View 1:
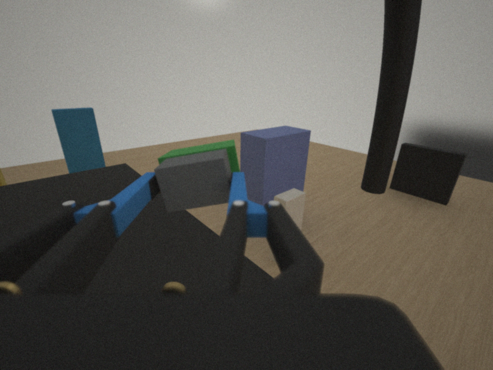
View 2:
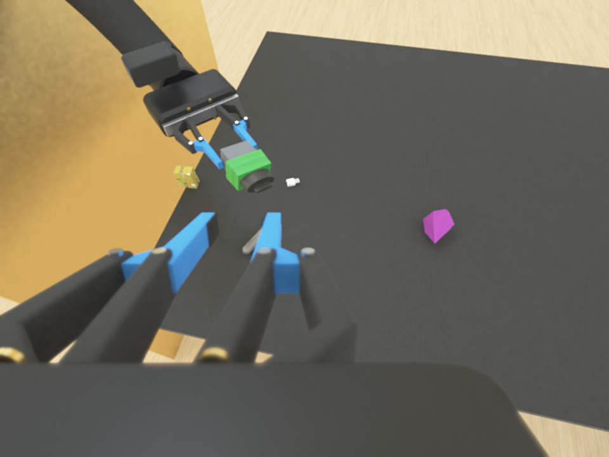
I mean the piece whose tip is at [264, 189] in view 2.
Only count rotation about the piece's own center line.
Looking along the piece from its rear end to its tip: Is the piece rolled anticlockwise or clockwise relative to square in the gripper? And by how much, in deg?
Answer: anticlockwise, 10°
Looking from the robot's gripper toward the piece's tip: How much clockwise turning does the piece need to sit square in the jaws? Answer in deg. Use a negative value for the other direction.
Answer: 10
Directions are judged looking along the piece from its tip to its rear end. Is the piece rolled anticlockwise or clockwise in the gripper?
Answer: clockwise
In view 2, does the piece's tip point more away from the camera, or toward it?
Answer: toward
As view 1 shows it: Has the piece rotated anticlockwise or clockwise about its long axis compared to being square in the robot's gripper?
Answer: anticlockwise
